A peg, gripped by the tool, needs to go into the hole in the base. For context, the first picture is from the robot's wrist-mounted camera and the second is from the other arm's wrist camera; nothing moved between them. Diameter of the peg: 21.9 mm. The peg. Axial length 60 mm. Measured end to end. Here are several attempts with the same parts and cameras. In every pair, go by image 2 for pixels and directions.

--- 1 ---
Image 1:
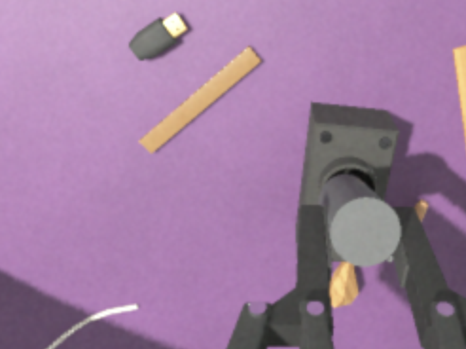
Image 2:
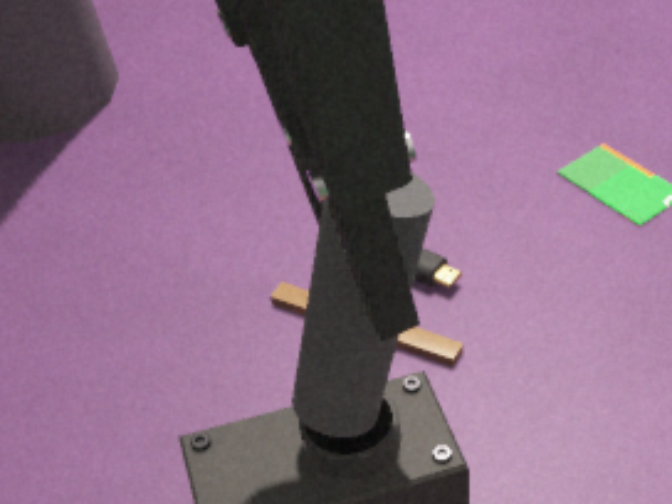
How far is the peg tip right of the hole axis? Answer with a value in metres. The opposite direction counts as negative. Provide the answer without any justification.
-0.0027
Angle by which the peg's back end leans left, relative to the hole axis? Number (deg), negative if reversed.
-18
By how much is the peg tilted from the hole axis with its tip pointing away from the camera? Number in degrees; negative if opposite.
-5

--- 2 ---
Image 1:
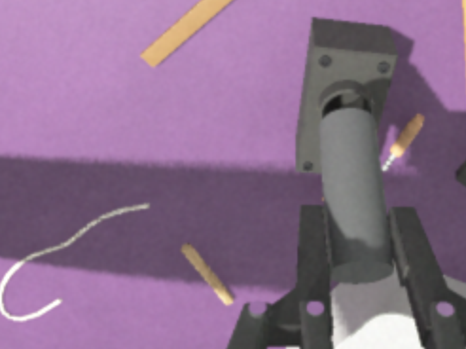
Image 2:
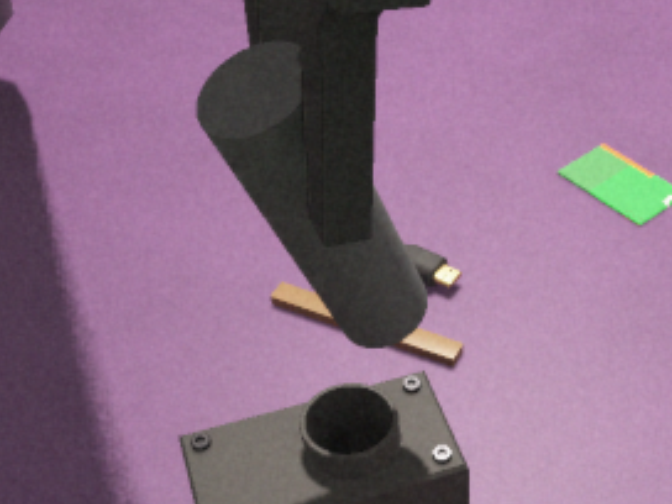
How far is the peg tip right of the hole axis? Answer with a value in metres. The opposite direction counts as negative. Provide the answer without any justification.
0.0126
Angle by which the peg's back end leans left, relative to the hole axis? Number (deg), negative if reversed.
17
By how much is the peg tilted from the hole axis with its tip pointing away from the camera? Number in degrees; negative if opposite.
6
